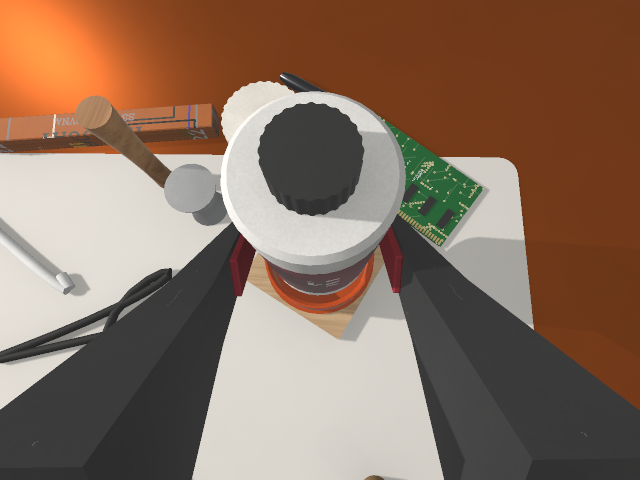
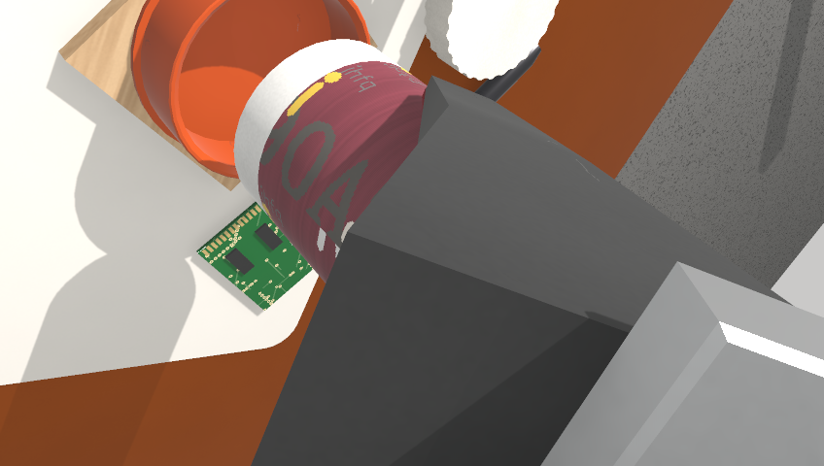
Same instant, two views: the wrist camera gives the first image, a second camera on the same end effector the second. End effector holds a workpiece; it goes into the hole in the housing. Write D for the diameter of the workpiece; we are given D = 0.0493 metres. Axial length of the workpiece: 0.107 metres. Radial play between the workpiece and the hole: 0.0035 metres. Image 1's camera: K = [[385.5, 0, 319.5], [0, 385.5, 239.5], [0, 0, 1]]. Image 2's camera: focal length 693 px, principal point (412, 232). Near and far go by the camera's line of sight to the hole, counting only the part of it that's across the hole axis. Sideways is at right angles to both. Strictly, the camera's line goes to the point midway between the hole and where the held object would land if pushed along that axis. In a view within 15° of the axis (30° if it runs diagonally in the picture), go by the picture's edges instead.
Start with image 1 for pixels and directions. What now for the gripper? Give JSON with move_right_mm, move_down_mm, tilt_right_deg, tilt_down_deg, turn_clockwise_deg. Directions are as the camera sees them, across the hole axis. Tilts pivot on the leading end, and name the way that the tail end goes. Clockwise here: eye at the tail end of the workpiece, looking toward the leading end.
{"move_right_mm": -0.6, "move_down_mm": -1.3, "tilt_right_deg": 0, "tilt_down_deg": 0, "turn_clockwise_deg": 0}
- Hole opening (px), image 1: (319, 252)
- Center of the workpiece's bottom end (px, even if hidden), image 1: (319, 246)
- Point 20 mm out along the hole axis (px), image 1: (318, 245)
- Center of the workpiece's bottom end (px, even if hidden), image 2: (319, 127)
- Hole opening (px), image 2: (279, 84)
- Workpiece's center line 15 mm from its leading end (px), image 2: (351, 156)
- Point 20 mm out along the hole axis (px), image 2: (316, 118)
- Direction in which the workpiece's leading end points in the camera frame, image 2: [-0.59, -0.57, 0.57]
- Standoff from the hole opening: 24.1 mm
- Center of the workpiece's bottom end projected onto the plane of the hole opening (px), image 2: (274, 85)
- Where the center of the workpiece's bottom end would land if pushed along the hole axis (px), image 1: (320, 255)
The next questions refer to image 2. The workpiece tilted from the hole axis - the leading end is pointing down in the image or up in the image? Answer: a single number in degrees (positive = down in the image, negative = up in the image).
0
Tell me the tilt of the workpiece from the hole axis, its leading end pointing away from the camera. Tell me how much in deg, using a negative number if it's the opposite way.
0
